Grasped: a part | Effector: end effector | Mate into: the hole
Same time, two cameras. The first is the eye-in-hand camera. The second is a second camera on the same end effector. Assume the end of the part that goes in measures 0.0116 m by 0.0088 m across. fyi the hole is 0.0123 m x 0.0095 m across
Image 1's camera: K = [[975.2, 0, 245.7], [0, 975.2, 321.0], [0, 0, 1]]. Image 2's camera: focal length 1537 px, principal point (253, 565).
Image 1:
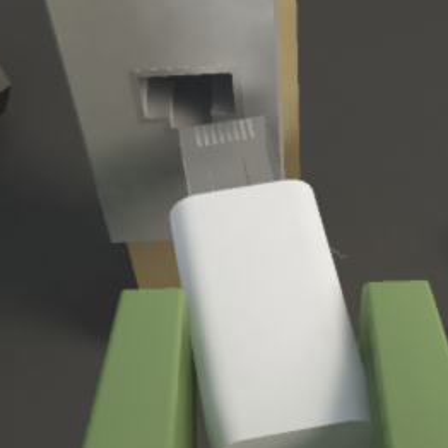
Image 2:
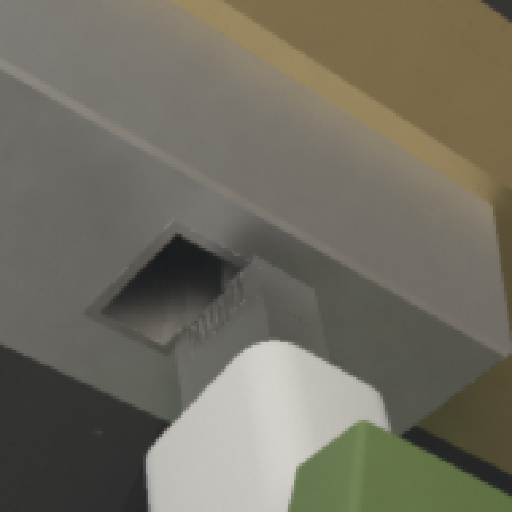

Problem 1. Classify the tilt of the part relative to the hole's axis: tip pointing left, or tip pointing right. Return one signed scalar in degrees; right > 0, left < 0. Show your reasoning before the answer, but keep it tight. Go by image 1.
Tip at (223, 138)
30 mm back along its center line: (264, 318)
If it were straight, that would be at (221, 323)
The difference has a component of 42.3 px right
At about 8.49 px/mm, that's 42.3 / 8.49 = 5.0 mm
Its rear end leans asin(5.0 / 30) = 10° that way, so its tip points left
Answer: -10
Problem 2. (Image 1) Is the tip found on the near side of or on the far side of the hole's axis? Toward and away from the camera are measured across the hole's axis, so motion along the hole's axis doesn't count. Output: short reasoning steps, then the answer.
Image 1: tip at (223, 138), hole at (187, 95)
Image 2: tip at (243, 315), hole at (170, 291)
Let g be the gap along the axis, d the offset away from image 1's camera, and s the offset to the right in image 1
s ≈ 4.8 mm
In image 1 it looks 5.4 mm out along the axis: 0.69 g + 0.73 d - 0.02 s = 5.4
In image 2 it looks 6.5 mm across the axis (right is positive): 0.76 d + 0.65 s = 6.5
Solving: g = 3.3 mm, d = 4.4 mm
Answer: Far side
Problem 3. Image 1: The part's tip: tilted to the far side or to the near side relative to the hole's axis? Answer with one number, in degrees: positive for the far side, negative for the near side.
1
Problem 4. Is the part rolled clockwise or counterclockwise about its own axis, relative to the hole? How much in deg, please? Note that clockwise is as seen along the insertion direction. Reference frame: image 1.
1° clockwise
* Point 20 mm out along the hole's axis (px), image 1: (183, 211)
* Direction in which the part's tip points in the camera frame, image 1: [-0.18, -0.81, 0.56]
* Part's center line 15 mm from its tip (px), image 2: (263, 432)
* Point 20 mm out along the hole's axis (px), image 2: (165, 469)
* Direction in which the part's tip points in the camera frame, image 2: [-0.11, -0.74, 0.66]
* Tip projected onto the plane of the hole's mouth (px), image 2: (243, 287)
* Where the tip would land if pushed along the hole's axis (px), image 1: (223, 120)
